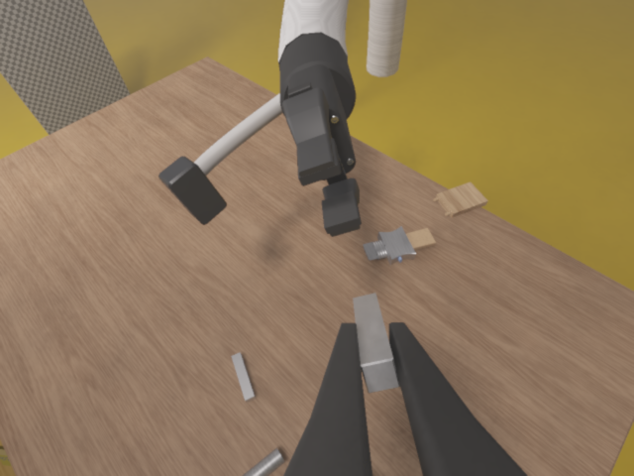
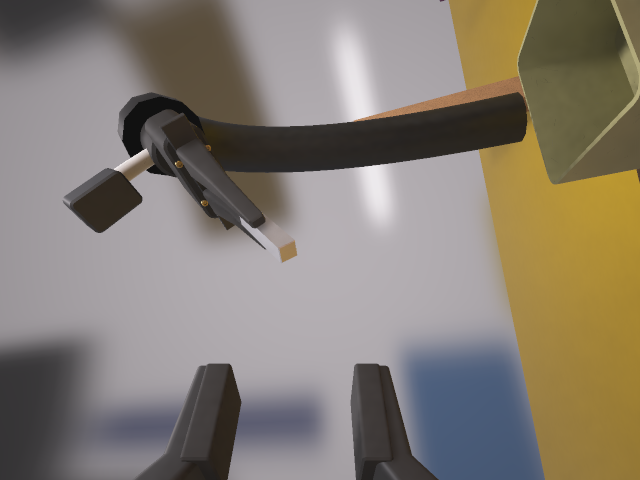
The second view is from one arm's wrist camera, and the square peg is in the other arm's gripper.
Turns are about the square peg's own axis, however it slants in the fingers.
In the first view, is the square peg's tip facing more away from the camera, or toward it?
Away
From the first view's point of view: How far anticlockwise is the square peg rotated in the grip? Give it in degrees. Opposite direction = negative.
14
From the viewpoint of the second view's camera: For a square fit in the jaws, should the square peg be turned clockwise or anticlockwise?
Anticlockwise
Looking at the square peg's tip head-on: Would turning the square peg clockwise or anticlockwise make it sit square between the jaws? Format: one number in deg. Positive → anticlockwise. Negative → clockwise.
14
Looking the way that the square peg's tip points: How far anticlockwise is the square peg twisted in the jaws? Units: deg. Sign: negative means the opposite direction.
14
